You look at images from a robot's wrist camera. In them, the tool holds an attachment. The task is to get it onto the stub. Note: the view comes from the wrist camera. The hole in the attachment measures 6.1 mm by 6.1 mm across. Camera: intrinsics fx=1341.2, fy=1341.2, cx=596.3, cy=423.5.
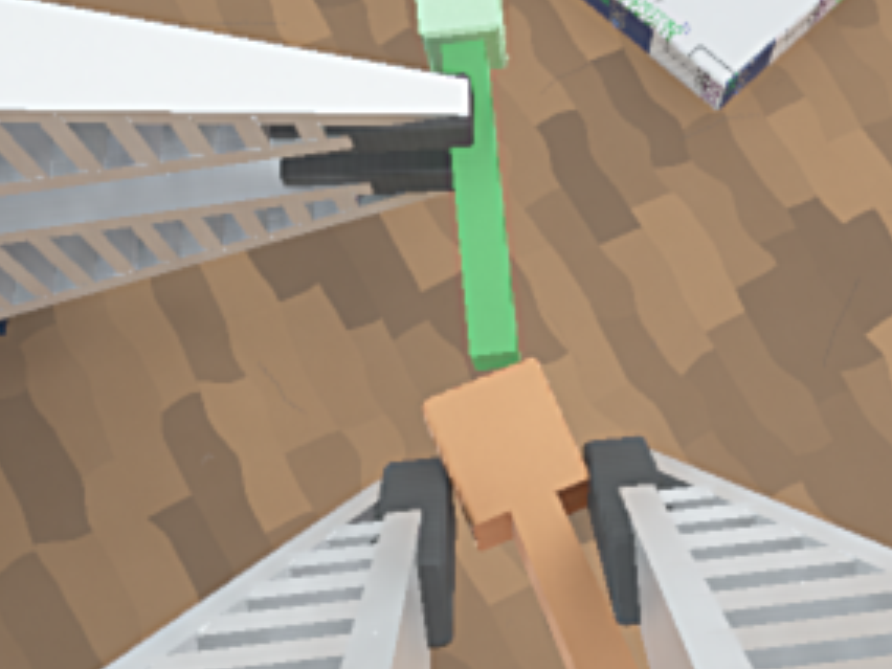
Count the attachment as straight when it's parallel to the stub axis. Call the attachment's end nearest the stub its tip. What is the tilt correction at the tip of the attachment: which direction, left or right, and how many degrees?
Right, 17°
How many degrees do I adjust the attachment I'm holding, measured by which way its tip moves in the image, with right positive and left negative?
17°
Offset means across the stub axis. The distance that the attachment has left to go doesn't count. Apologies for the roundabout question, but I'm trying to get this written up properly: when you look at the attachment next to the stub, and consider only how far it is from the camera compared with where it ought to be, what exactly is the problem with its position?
It's too close to the camera
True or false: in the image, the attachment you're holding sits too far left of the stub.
True
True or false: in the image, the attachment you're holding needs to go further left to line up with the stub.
False
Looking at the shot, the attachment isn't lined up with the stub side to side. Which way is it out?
Left
